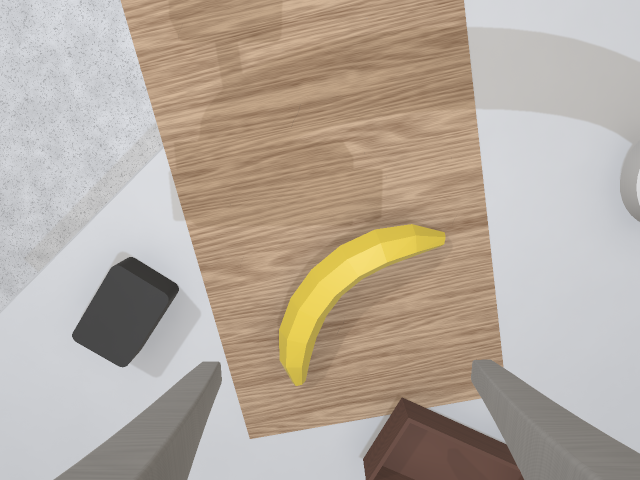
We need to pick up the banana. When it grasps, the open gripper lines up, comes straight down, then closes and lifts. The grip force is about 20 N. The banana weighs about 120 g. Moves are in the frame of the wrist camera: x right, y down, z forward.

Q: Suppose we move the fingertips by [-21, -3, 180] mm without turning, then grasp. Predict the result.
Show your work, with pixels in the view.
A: Open fingertips: [248, 299] and [369, 298]
Their height above the table: 2 mm
Way in: clear.
The fingers overlap it by 28 mm from their tips.
Width at the pads: 46 mm
Once gripped, the pads press on it about 10° from head-on.
Weight: about 120 g
Center of mass: [337, 291], 28 mm horizontally from the middle of where it's gripped
The pads can hold that.
Answer: It's held firmly, and lifts cleanly.
